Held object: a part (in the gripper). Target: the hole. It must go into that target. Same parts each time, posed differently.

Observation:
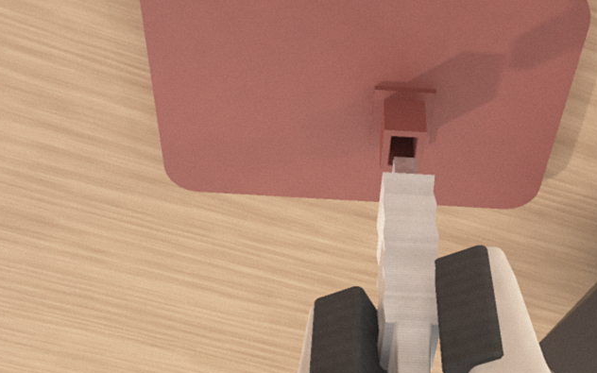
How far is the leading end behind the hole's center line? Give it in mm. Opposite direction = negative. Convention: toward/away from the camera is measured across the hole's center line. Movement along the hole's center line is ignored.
0.2
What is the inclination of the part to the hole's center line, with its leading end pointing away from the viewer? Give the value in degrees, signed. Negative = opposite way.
-0.1
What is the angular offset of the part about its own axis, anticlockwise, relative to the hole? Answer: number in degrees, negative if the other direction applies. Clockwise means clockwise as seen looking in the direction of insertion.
0.0
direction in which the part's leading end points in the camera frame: [0.02, -0.74, 0.68]

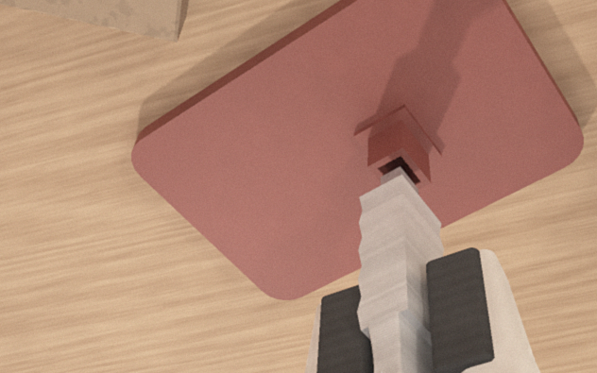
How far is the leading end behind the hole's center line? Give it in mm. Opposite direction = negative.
0.1
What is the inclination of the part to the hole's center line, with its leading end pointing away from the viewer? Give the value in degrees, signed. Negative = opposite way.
0.1
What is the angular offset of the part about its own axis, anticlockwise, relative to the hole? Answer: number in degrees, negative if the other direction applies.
0.0
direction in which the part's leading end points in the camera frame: [0.02, -0.66, 0.75]

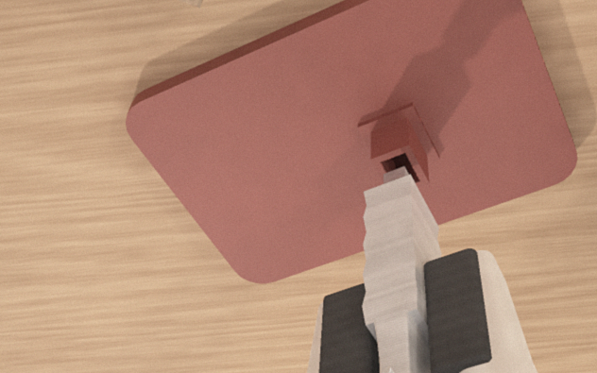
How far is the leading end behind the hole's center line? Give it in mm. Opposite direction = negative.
0.0
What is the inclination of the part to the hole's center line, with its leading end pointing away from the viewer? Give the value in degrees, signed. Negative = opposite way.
0.0
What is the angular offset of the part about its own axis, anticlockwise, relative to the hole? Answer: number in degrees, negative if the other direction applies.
0.0
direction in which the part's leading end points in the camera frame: [0.02, -0.66, 0.75]

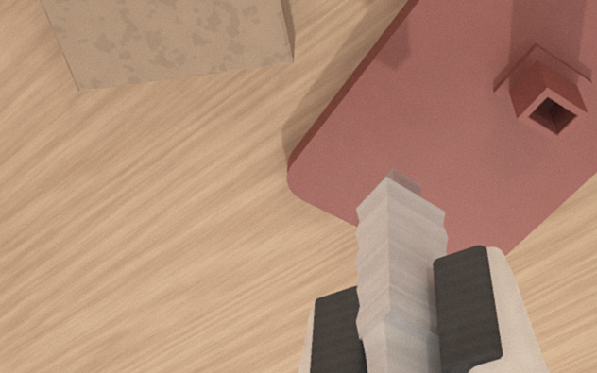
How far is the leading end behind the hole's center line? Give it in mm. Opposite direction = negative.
5.9
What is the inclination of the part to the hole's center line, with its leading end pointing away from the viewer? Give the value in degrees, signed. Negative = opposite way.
2.1
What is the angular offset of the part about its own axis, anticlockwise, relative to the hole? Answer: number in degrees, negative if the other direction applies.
-1.8
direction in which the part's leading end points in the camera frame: [0.02, -0.66, 0.75]

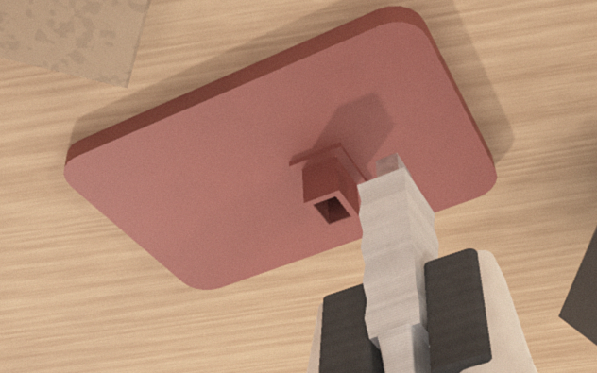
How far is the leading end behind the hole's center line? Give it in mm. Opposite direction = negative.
-16.3
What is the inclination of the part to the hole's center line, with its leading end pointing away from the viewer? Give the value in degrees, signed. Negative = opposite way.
3.1
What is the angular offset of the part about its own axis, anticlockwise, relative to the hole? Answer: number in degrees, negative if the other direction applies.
1.7
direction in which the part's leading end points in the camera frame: [-0.04, -0.76, 0.65]

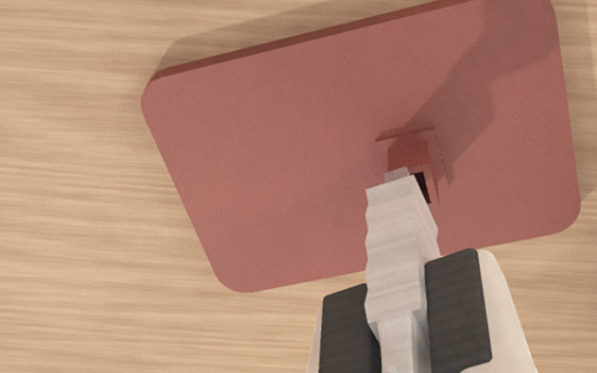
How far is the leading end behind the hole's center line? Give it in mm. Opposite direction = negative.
-2.4
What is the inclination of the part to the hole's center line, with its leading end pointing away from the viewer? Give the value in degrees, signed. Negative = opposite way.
-6.2
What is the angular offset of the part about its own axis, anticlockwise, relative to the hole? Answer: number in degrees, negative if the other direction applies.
7.2
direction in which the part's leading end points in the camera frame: [0.02, -0.66, 0.75]
